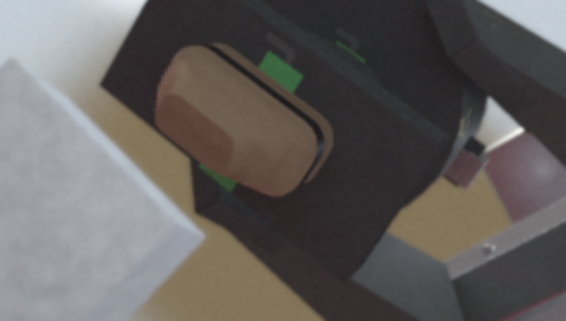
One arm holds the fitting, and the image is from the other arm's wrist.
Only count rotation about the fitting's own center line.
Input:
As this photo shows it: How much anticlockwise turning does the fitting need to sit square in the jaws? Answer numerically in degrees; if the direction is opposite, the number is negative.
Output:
-24
